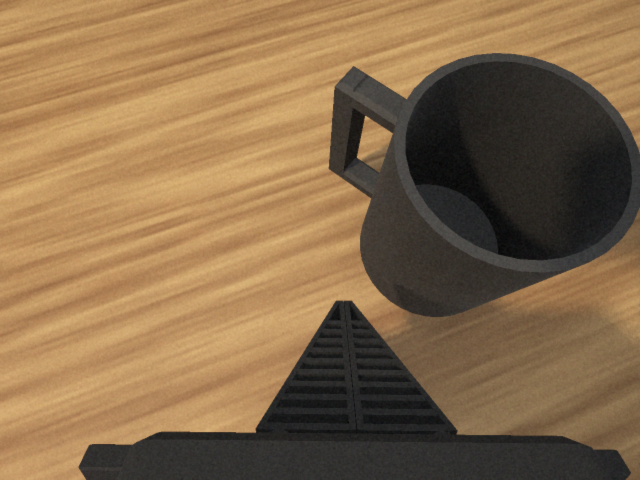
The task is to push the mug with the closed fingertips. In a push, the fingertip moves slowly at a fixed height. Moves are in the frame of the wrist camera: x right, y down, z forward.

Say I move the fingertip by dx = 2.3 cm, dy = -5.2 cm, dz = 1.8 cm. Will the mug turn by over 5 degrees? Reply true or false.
true

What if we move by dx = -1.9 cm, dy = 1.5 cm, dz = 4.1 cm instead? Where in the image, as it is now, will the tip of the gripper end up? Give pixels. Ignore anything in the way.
(297, 331)

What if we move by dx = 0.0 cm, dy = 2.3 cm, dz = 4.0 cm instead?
(337, 349)

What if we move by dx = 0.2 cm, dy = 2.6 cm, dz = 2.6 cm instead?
(344, 365)

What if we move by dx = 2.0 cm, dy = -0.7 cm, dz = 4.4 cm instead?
(379, 282)
